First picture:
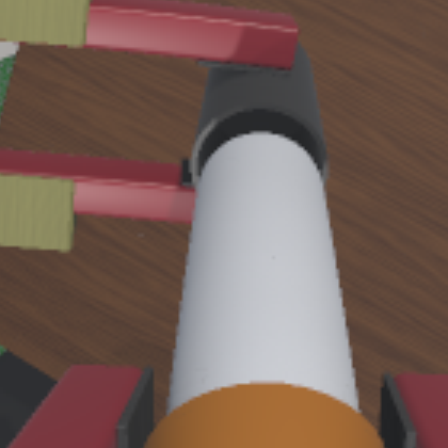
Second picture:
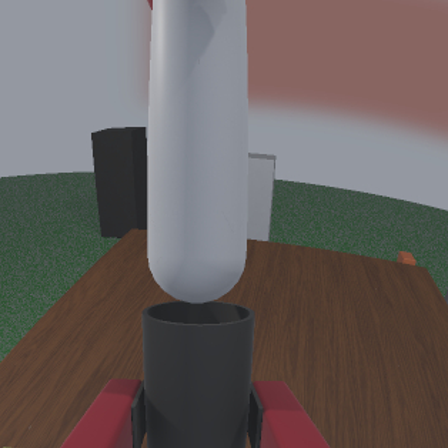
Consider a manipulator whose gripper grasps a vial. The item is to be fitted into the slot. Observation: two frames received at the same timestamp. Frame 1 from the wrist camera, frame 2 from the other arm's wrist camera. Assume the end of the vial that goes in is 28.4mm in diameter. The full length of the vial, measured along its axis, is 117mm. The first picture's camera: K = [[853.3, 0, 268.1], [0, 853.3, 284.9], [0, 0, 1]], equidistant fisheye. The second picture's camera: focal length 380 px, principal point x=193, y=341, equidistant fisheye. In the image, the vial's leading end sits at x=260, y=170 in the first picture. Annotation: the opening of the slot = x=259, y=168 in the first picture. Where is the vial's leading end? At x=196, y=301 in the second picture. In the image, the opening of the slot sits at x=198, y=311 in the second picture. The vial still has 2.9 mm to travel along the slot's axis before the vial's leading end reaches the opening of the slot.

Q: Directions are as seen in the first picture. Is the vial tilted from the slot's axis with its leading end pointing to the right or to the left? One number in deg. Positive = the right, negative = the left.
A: 0
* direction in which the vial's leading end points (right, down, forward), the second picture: [-0.01, 0.96, 0.29]
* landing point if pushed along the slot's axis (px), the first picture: x=260, y=166
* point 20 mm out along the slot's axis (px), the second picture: x=199, y=243
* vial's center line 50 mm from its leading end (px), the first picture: x=261, y=278
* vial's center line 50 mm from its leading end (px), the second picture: x=198, y=132
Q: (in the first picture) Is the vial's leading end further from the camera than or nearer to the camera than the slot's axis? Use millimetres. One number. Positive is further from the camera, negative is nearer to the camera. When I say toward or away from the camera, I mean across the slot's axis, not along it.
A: -1
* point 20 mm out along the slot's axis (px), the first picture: x=259, y=204
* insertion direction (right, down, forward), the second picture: [-0.01, 0.95, 0.30]
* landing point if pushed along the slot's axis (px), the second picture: x=196, y=311
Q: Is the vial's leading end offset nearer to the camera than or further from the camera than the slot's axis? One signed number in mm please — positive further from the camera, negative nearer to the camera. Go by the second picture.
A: 0
